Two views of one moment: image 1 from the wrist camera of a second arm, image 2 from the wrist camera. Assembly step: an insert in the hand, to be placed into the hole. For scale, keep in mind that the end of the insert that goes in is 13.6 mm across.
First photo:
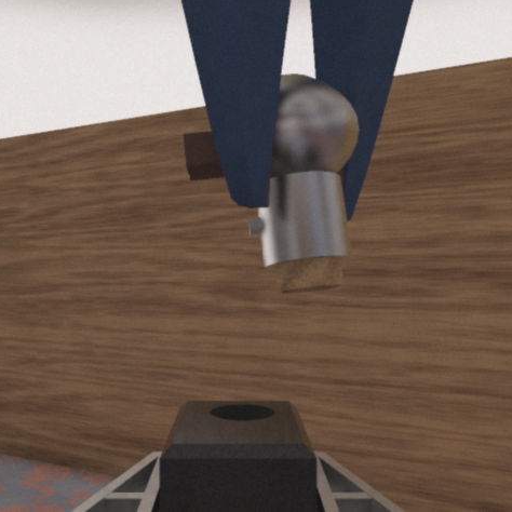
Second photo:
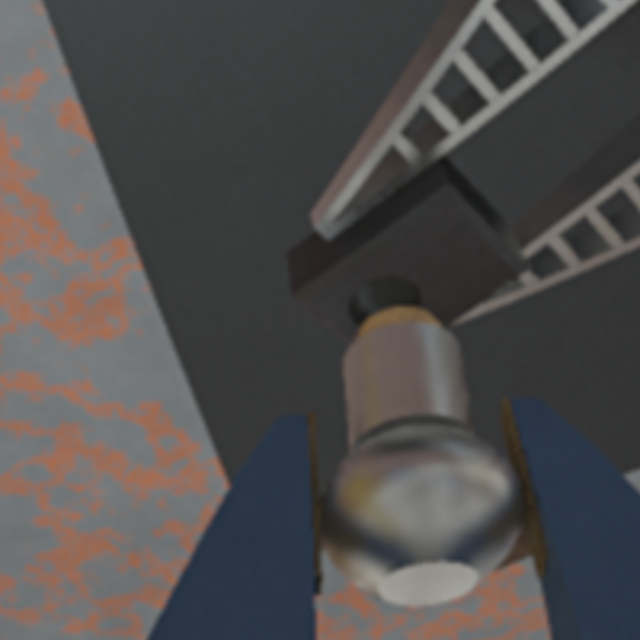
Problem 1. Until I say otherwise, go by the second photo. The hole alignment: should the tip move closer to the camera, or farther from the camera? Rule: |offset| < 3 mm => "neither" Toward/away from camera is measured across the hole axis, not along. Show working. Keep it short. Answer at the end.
The second photo: tip at [398, 333], hole at [385, 305]
The first photo: tip at [311, 289], hole at [242, 412]
Let g be the gap along the axis, d the offset away from the second photo's camera, and s the offset to the right in the second photo
s ≈ 1.2 mm
In the second photo it looks 5.0 mm out along the axis: 0.65 g + 0.76 d = 5.0
In the first photo it looks 24.4 mm out along the axis: 0.97 g + 0.11 d - 0.21 s = 24.4
Solving: g = 27.3 mm, d = -16.8 mm
=> farther
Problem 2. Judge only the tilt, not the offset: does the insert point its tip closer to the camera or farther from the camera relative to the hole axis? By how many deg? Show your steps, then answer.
Tip at [398, 333]
30 mm back along its center line: [418, 490]
If it were straight, that would be at [429, 469]
The difference has a component of 20.4 px farther from the camera
At about 4.42 px/mm, that's 20.4 / 4.42 = 4.6 mm
Its rear end leans asin(4.6 / 30) = 9° that way, so its tip points closer to the camera
=> closer, 9°
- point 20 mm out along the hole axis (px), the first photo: [242, 320]
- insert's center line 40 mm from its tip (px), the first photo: [288, 109]
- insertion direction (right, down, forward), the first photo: [0.00, 1.00, -0.07]
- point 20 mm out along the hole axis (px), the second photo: [401, 375]
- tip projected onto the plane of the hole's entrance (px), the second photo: [375, 236]
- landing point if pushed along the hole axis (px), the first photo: [312, 422]
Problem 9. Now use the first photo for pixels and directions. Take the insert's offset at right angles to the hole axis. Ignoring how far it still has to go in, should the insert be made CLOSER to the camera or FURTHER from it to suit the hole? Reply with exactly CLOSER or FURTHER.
FURTHER
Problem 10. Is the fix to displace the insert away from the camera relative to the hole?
Yes
